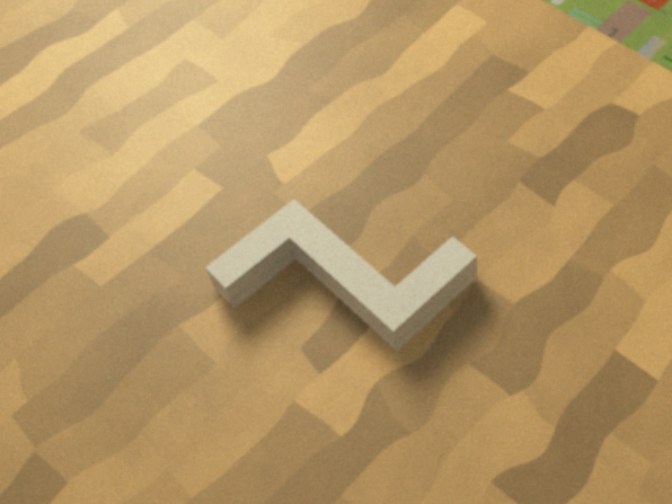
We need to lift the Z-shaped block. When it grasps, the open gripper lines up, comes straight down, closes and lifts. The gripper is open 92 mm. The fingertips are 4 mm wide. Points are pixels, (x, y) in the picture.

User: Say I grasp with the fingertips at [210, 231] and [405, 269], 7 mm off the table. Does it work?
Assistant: No
